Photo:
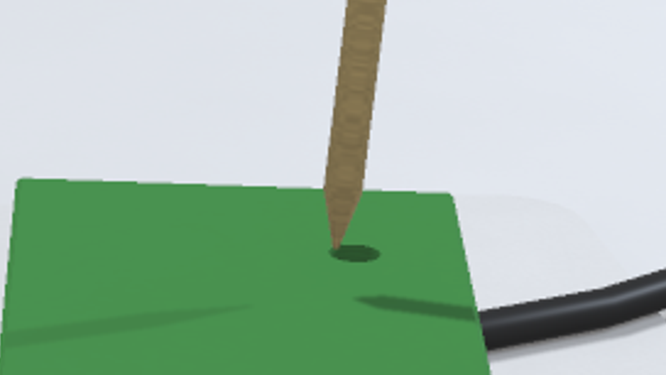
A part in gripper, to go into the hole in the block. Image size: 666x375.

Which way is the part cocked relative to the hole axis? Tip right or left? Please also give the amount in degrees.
5 degrees left

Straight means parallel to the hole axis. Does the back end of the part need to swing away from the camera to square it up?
No

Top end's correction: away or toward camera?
toward

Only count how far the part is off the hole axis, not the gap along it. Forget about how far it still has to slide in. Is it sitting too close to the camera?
Yes

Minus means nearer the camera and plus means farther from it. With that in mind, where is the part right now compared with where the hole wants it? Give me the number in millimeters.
-6.9 mm

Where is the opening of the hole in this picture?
(354, 253)

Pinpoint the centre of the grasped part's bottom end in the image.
(335, 248)

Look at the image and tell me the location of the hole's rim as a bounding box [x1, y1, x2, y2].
[328, 244, 380, 262]

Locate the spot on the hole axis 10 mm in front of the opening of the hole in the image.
(362, 89)

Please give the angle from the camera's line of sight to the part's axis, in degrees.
80

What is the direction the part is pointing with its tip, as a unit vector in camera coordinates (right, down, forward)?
[-0.14, 0.96, 0.26]

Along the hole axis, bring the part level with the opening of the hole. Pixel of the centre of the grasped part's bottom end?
(333, 292)

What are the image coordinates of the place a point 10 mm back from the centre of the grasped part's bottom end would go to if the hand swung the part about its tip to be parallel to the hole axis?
(343, 78)
